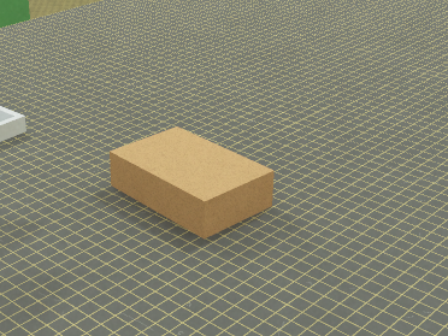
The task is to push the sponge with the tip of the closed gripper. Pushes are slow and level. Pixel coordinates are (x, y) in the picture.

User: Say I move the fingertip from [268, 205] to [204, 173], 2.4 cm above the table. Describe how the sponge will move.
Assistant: It slides along with almost no turn.
